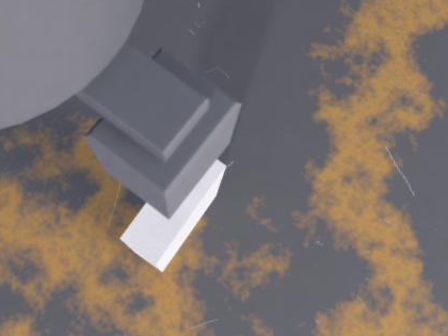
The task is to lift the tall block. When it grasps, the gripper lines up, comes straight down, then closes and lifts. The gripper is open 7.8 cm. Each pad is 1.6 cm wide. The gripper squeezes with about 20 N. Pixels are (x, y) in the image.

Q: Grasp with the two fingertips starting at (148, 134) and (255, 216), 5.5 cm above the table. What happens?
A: It's held firmly, and lifts cleanly.
